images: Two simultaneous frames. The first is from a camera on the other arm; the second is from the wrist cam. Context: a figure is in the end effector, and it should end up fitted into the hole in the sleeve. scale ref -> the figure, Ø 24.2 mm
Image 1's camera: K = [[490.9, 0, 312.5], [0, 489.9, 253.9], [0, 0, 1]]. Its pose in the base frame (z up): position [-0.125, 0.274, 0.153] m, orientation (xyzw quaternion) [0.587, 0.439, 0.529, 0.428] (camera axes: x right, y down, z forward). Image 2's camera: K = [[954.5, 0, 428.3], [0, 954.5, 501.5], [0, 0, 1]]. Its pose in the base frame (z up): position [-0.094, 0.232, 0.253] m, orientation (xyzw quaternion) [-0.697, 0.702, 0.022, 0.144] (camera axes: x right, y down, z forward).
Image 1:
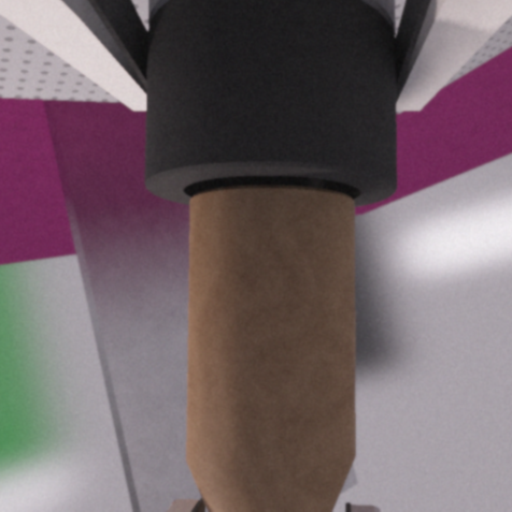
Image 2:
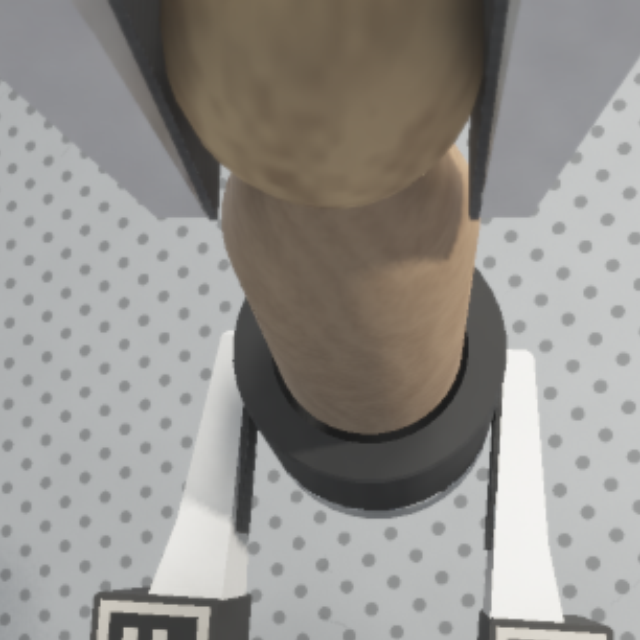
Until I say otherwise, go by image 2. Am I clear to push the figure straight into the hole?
Yes. It's lined up and straight, so push it straight in.

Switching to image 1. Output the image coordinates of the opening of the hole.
(273,194)

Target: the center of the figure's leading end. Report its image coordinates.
(273,200)

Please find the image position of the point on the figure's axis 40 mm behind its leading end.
(272,474)

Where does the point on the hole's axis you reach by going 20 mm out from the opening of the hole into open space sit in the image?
(272,329)

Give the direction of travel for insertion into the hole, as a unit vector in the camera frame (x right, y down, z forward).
[0.00, -1.00, 0.06]

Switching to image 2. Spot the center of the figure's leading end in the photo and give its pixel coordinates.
(369,345)

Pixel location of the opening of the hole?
(370,347)

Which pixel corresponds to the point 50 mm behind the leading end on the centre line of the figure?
(339,135)

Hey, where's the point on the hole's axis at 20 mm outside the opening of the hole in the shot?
(361,287)

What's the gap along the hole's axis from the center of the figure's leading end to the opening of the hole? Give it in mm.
0.9 mm

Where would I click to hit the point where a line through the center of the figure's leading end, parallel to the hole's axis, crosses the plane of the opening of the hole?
(370,347)

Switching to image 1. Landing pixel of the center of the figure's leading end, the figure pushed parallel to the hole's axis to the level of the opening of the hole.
(273,194)
